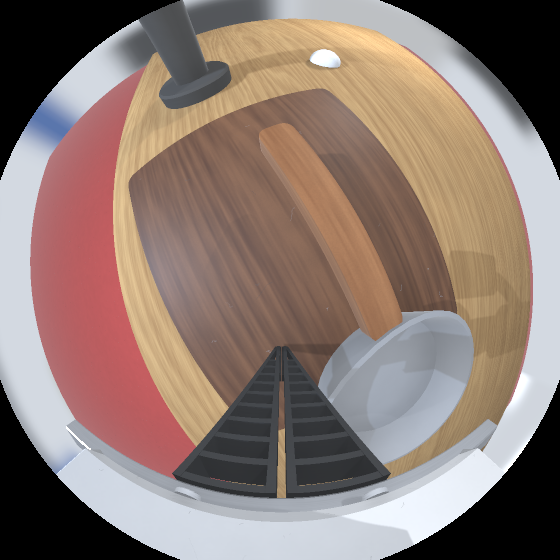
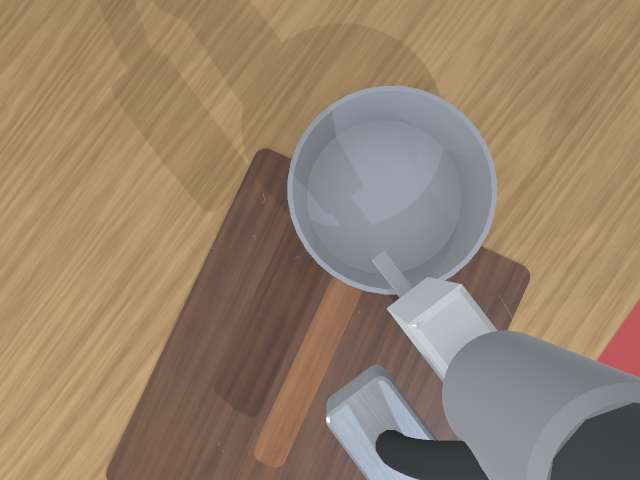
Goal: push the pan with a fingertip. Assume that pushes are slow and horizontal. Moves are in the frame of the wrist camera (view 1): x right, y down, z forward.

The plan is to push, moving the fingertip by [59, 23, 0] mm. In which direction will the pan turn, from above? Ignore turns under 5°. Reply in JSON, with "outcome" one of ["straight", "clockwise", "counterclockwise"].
{"outcome": "straight"}

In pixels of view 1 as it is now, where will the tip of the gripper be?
[359, 371]

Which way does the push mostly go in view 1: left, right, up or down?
right

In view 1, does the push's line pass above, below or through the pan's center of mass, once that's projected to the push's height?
Through it

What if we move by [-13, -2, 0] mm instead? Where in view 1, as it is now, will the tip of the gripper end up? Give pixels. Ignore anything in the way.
[262, 346]

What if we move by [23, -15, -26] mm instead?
[324, 339]

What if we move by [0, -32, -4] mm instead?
[281, 303]

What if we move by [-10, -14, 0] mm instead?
[266, 329]
